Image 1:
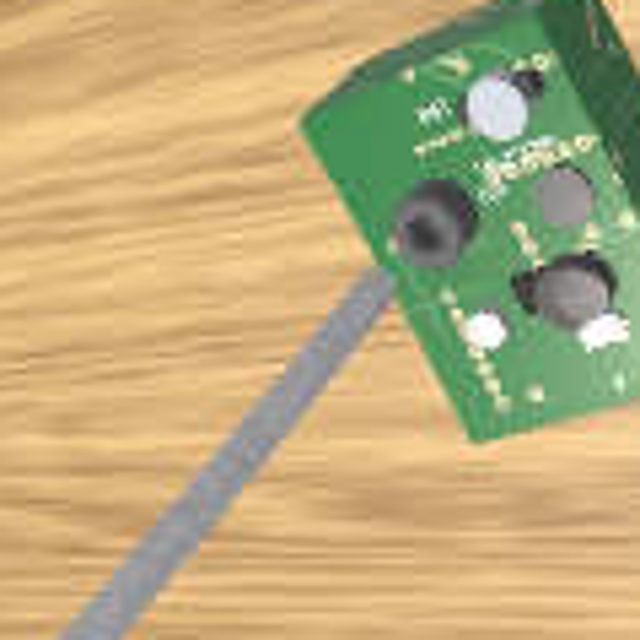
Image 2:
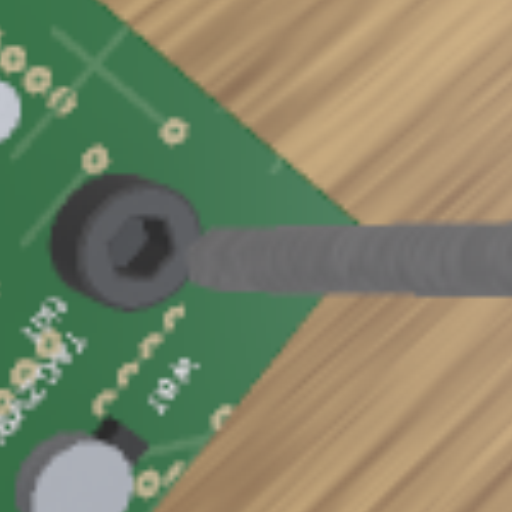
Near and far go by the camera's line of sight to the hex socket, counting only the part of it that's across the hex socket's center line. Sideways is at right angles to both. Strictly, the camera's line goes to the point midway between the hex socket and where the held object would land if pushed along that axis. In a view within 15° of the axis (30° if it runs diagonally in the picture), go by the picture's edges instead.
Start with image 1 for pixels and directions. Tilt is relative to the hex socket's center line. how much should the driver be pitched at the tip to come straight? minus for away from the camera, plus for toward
-9°
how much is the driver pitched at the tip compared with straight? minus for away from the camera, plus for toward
+9°
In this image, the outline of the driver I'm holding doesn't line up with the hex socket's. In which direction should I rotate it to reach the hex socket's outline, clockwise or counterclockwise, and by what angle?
Counterclockwise, 10°.
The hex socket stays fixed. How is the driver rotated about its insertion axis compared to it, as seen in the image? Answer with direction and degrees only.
clockwise 10 degrees
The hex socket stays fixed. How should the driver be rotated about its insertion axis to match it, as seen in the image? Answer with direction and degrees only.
counterclockwise 10 degrees
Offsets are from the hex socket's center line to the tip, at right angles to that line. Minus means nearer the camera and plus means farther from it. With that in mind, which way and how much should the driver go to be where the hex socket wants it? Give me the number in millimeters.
-1.0 mm
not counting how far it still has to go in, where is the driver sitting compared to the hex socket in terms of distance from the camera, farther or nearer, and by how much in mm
farther, 1.0 mm
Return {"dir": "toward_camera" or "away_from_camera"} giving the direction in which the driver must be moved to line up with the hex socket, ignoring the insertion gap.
{"dir": "toward_camera"}
